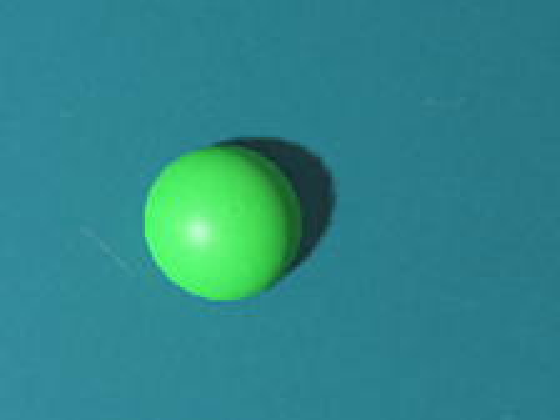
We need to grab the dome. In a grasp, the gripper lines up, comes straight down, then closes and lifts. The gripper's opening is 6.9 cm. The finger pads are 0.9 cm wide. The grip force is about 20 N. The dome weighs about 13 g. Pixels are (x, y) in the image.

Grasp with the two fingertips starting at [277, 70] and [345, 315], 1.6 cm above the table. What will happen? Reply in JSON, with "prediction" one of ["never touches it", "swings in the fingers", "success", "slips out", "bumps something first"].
{"prediction": "never touches it"}
